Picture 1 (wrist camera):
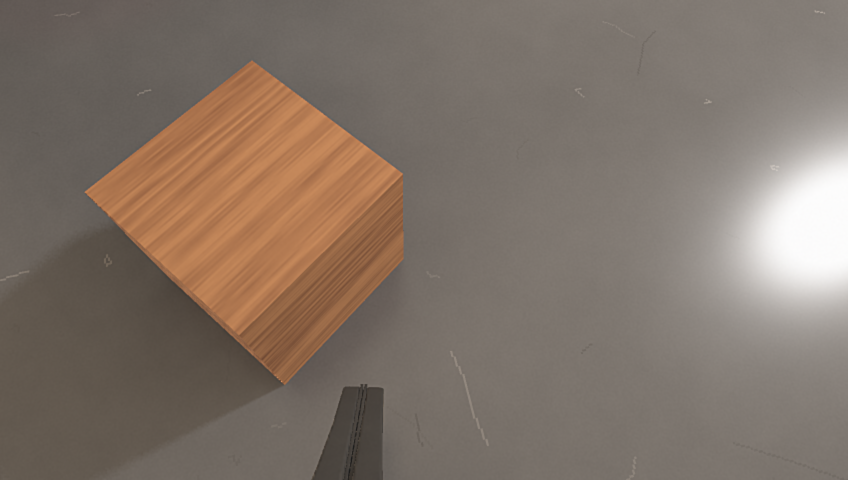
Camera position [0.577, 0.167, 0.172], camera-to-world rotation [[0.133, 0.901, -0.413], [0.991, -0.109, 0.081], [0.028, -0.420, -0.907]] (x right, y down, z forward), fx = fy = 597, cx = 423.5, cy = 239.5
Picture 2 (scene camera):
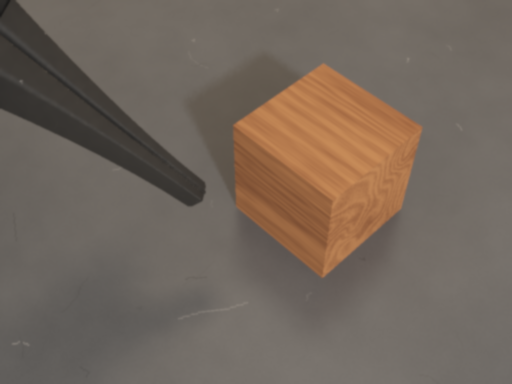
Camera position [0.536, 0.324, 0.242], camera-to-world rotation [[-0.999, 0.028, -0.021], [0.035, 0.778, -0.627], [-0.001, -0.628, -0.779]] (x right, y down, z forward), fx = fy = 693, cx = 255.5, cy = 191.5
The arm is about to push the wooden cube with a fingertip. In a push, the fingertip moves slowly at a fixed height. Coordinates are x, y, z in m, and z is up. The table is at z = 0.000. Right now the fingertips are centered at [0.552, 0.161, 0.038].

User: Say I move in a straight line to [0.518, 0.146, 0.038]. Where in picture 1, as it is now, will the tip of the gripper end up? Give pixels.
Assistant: [288, 265]

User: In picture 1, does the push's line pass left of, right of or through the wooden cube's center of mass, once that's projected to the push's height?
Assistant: Through it

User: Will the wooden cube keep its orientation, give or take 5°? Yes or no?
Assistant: Yes

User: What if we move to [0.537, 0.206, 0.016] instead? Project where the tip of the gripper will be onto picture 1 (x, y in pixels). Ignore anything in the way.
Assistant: [533, 334]

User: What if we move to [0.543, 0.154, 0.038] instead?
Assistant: [332, 361]
